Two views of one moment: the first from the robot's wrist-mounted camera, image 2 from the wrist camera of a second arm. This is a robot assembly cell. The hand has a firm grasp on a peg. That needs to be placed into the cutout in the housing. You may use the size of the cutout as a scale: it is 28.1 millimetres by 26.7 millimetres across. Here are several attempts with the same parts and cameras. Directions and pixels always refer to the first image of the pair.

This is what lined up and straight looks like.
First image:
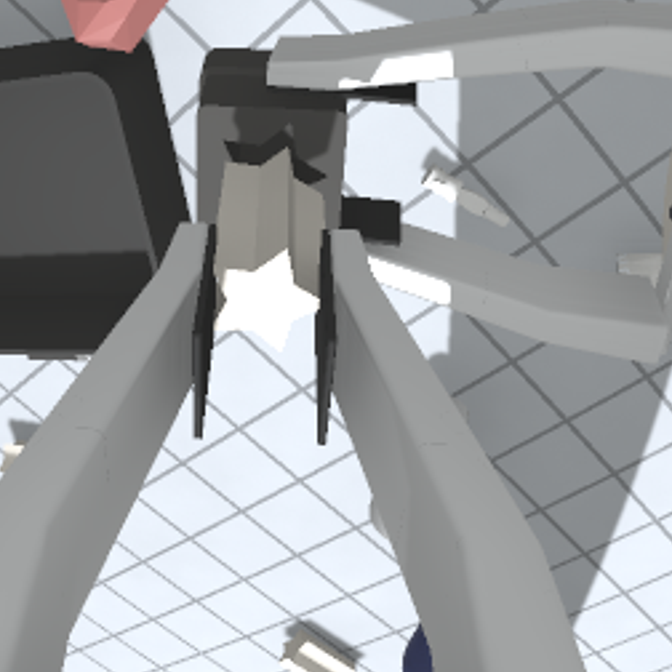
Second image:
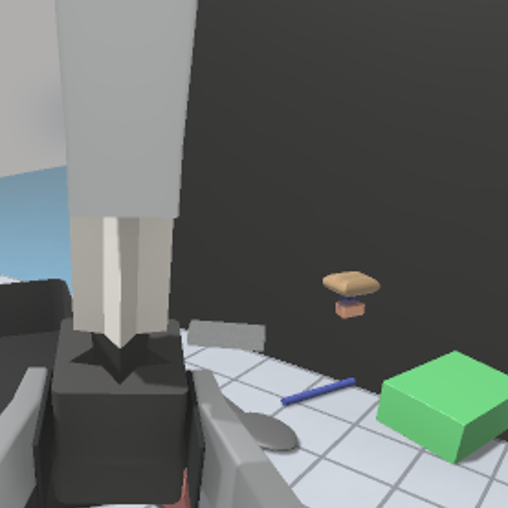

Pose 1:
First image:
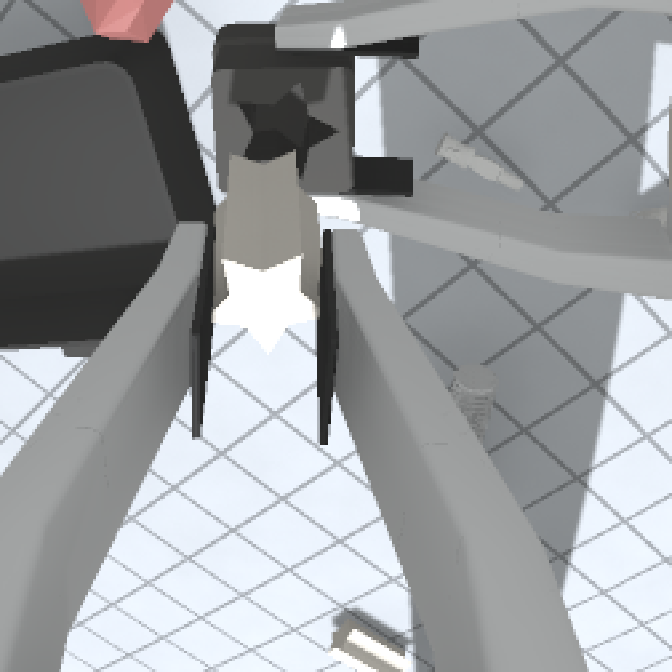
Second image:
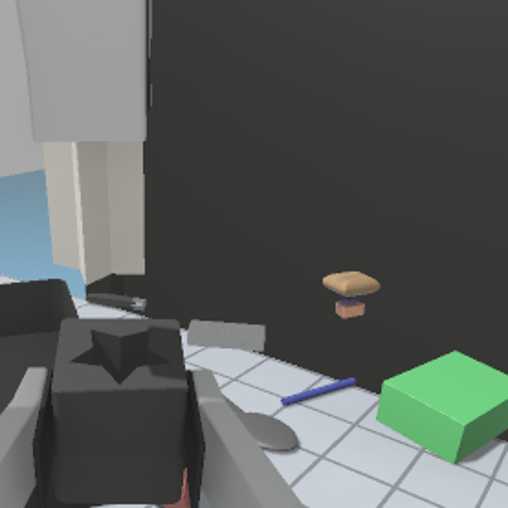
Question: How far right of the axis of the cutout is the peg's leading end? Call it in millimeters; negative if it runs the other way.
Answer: -4.0

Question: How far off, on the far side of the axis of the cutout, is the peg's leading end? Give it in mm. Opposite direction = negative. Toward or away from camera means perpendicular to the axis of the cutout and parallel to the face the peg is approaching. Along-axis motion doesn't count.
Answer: 5.0

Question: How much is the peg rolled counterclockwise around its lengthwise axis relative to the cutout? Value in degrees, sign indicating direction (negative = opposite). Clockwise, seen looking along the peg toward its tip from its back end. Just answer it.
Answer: -17

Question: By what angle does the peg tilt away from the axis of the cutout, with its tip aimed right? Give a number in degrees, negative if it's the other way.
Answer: -1

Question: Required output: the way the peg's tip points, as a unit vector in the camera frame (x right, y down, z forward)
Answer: [0.01, -0.56, 0.83]

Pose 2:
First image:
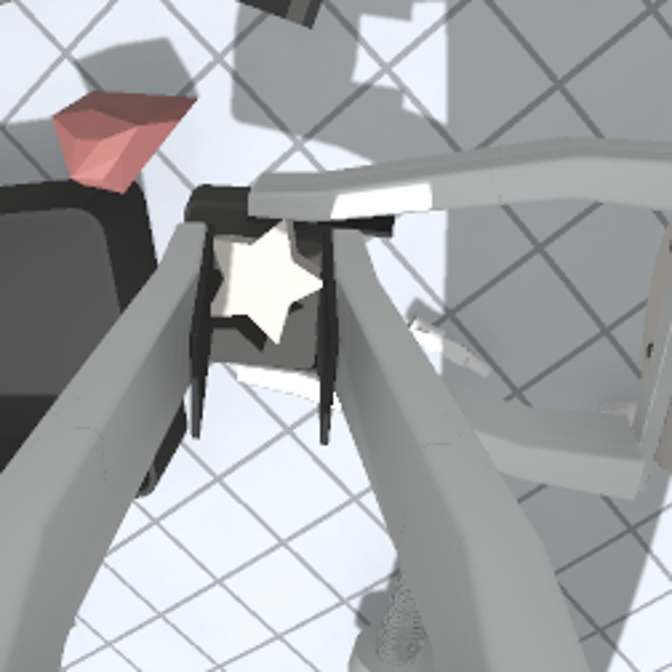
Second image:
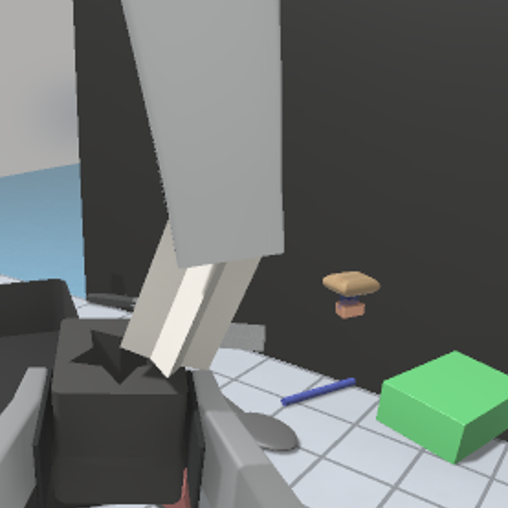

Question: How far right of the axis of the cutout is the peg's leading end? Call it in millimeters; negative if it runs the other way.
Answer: 5.2

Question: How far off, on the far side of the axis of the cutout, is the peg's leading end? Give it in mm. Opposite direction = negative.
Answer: -11.9

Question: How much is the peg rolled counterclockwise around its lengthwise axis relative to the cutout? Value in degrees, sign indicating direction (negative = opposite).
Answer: 1

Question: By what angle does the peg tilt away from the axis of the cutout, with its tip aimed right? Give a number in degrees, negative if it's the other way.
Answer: 3

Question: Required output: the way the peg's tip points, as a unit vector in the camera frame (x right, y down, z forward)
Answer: [0.07, -0.08, 0.99]

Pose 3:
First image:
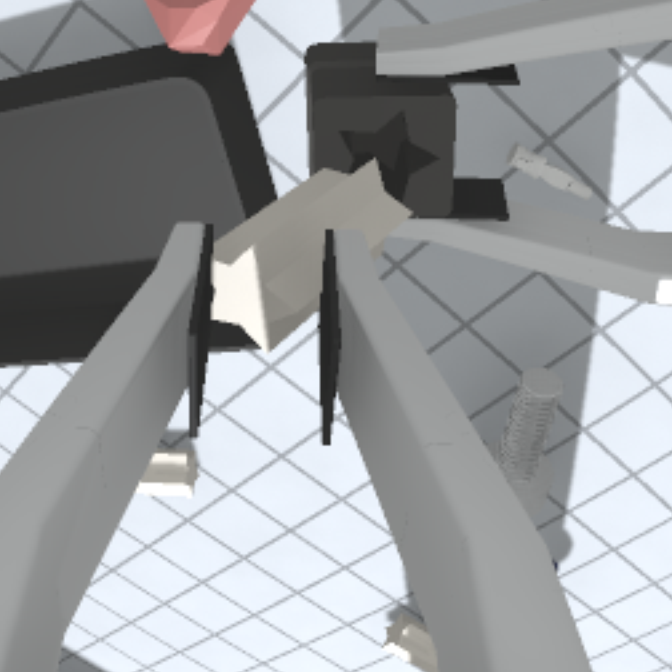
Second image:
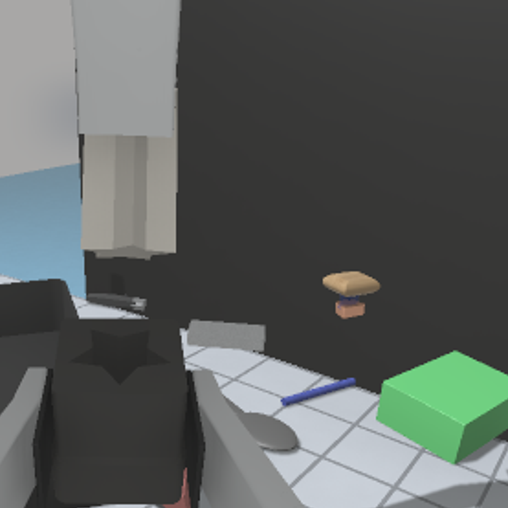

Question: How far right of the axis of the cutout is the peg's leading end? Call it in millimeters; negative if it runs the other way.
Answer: -6.9

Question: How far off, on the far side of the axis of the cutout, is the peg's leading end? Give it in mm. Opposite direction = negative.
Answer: -2.7

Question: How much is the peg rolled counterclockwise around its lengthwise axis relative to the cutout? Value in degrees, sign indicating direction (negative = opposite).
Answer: 5

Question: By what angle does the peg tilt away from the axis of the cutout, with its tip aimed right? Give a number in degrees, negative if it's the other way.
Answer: 34

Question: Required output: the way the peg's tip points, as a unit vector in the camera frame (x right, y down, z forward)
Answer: [0.60, -0.46, 0.66]

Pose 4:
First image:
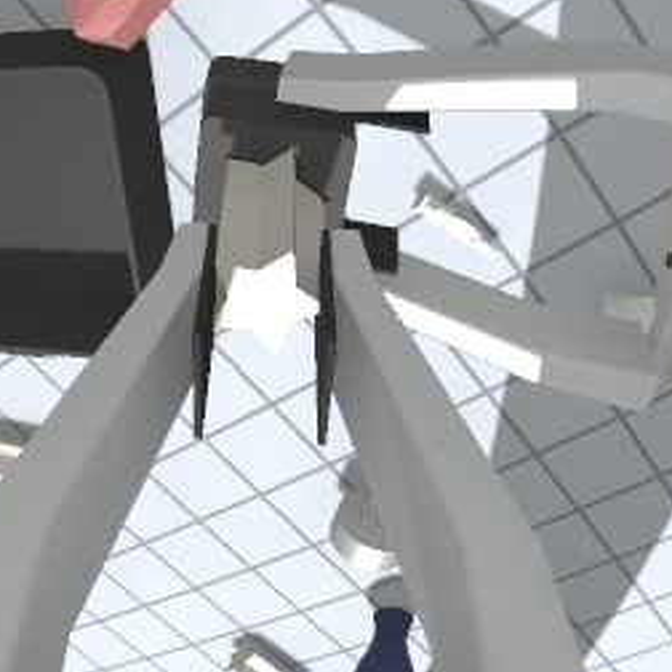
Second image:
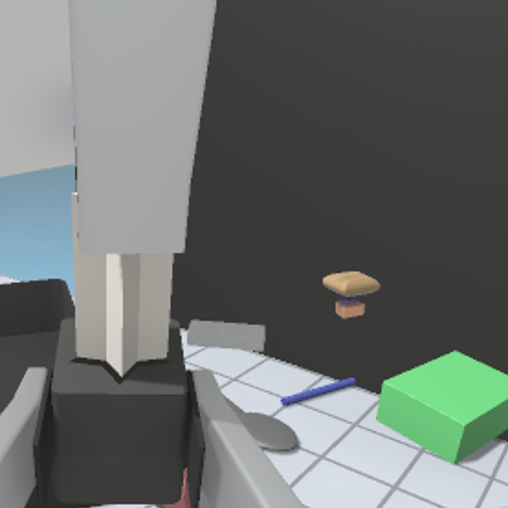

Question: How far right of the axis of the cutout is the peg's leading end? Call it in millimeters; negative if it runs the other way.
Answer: -0.5

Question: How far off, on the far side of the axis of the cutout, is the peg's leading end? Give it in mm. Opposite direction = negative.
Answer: -0.6

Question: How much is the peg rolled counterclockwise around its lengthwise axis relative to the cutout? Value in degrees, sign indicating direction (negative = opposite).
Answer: 0

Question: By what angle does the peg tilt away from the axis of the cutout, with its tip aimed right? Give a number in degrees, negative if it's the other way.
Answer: 0

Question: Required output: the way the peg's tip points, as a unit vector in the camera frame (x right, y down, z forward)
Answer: [0.04, -0.55, 0.83]

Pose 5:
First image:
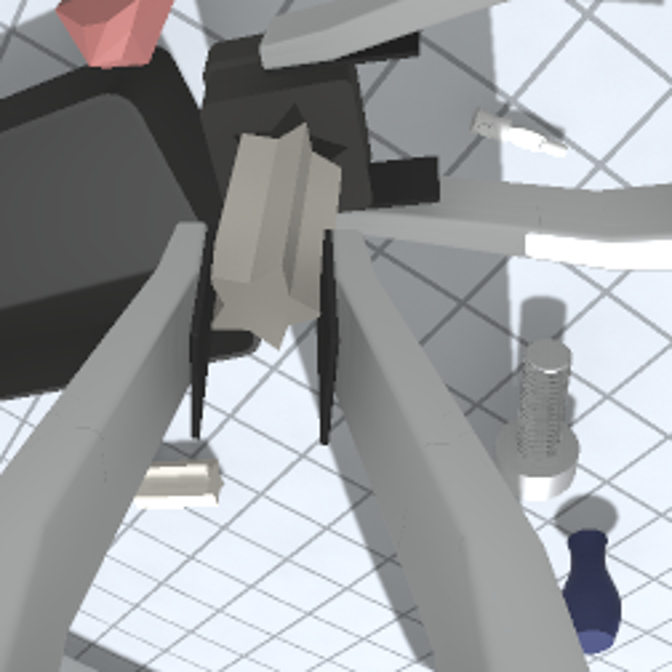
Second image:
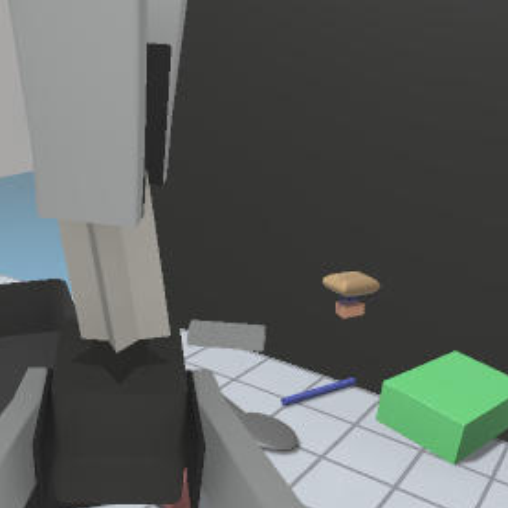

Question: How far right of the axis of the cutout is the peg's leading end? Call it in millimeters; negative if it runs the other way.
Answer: -0.3

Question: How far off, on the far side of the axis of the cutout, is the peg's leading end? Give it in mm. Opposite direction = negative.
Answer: -2.3

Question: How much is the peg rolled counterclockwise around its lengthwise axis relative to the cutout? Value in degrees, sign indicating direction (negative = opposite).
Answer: -14

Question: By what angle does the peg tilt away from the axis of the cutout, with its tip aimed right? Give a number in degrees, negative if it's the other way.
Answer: 6

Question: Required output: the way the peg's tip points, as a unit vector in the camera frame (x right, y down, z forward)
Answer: [0.14, -0.71, 0.69]
